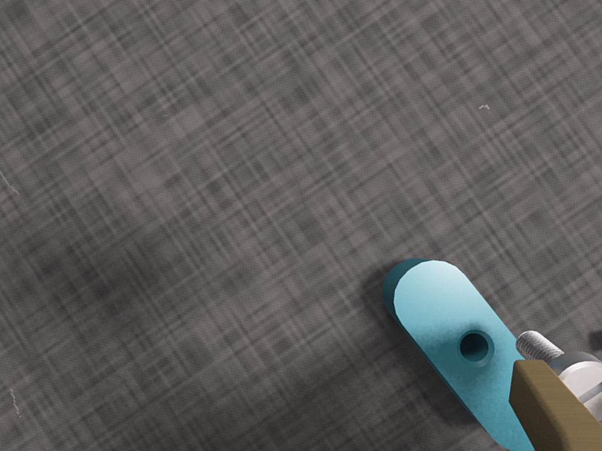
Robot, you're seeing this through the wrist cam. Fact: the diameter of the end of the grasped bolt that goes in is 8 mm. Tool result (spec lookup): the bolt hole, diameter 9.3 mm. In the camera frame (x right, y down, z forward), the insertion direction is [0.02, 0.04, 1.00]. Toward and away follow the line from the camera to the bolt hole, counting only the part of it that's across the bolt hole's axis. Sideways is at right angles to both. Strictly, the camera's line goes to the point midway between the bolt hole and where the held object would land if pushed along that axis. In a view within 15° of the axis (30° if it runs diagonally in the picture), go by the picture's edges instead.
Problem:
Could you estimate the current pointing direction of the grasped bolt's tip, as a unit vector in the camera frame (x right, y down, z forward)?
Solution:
[0.02, -0.16, 0.99]
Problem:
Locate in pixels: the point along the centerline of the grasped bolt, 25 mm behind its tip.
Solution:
(582, 389)
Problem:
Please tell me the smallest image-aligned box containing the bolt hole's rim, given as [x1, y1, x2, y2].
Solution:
[461, 334, 490, 362]
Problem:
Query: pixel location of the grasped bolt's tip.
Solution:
(529, 343)
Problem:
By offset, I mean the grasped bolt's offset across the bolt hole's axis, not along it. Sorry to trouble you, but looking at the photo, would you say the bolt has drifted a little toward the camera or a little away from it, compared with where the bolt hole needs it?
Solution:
away
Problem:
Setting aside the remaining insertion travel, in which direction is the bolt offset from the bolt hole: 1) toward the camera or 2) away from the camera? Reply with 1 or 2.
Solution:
2
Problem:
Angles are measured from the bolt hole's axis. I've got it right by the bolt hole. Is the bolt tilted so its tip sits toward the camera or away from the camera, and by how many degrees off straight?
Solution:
Tip toward the camera, 6°
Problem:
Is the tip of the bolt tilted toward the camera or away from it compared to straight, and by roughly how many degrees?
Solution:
Toward the camera, 6°
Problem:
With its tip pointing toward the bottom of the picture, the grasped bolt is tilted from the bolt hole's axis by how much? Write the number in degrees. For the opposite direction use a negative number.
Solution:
-10
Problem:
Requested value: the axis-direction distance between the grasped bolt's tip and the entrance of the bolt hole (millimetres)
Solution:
20.3 mm
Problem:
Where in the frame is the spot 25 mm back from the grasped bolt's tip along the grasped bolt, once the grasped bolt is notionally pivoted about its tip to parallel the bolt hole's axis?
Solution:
(582, 368)
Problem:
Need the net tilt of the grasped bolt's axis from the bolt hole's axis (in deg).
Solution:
11 degrees
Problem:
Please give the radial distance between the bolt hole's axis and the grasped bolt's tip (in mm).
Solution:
9.8 mm
